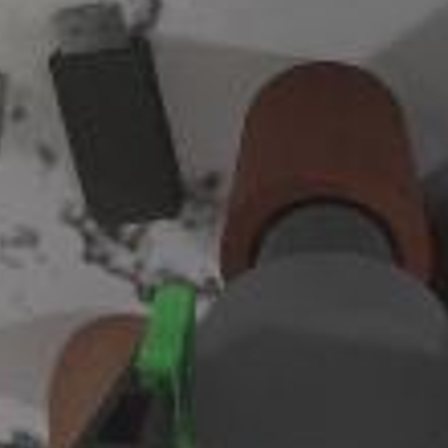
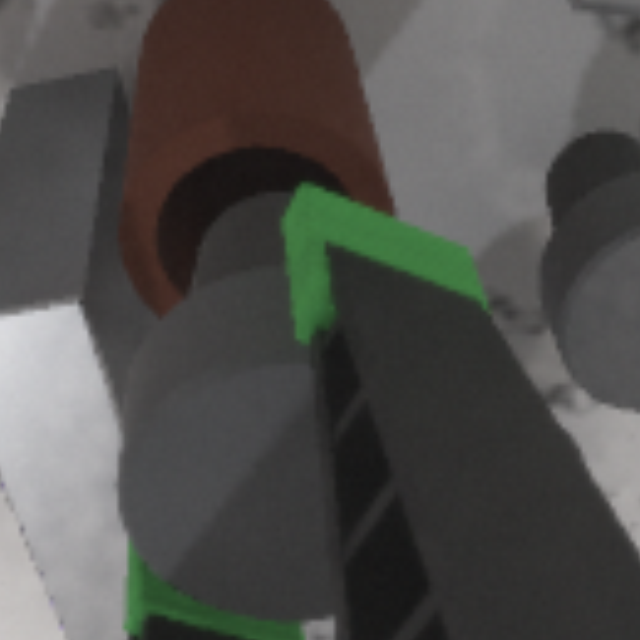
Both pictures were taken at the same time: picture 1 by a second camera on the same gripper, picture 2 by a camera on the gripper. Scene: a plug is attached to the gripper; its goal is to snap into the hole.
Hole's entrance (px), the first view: [325, 263]
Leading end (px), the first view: [325, 259]
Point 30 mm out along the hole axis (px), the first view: [324, 367]
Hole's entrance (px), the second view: [258, 238]
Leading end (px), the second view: [281, 264]
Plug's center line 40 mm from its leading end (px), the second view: [300, 485]
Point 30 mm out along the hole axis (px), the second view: [268, 386]
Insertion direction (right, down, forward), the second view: [0.01, -0.58, 0.81]
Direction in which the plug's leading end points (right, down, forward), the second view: [0.01, -0.58, 0.81]
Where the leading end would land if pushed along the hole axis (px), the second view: [279, 247]
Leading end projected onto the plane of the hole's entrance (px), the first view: [325, 248]
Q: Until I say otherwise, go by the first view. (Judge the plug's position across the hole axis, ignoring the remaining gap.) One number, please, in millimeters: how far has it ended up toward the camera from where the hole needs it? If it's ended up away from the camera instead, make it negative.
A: +3 mm
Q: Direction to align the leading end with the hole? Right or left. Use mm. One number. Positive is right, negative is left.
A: 0
